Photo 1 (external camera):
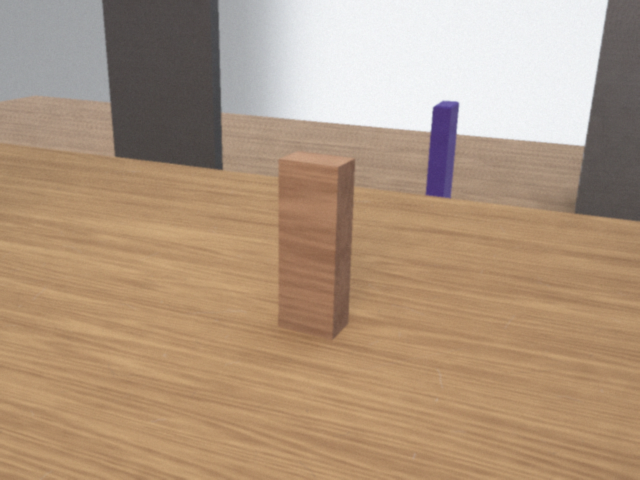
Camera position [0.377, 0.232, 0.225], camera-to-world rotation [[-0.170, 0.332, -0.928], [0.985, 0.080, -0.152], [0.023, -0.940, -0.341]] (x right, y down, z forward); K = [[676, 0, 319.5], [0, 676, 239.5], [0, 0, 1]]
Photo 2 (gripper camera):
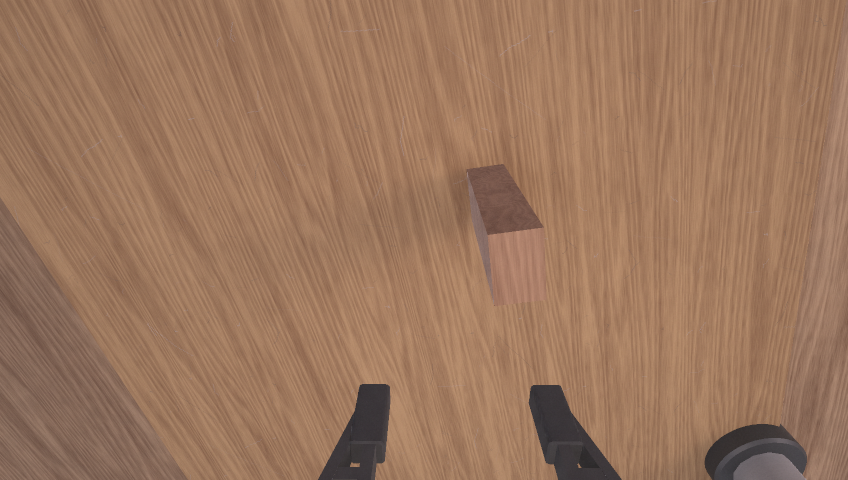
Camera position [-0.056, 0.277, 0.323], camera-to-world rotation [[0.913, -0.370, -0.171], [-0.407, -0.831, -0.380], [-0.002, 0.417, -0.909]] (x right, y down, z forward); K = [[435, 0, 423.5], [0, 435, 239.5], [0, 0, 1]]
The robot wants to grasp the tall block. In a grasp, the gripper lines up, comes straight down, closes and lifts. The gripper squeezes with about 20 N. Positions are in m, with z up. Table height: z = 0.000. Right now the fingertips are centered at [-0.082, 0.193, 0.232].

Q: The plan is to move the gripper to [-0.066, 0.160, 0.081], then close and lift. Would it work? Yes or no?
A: No

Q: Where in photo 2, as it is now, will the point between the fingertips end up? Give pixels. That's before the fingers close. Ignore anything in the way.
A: [486, 240]

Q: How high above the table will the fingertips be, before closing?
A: 0.081 m

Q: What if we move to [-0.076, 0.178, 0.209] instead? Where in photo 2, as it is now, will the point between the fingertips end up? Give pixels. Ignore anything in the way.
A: [487, 366]
